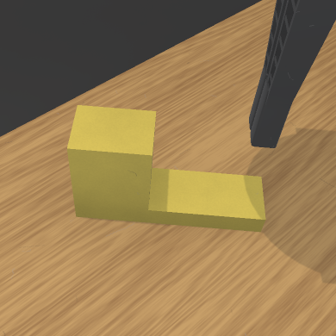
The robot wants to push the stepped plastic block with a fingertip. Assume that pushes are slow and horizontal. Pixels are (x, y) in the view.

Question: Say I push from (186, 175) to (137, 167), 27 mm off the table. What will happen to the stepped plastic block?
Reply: It slides along with almost no turn.

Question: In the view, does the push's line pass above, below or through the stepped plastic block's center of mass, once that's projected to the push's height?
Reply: Through it

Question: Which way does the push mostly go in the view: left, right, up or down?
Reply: left
